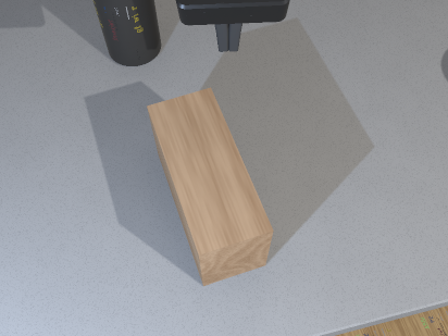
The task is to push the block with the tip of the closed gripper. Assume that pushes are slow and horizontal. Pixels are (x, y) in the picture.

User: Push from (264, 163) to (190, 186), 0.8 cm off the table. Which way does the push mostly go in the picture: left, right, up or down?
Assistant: left

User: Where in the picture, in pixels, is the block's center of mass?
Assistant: (207, 187)

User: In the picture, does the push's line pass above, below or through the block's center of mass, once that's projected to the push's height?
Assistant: Above it

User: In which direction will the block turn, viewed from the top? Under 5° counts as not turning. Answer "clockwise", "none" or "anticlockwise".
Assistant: anticlockwise
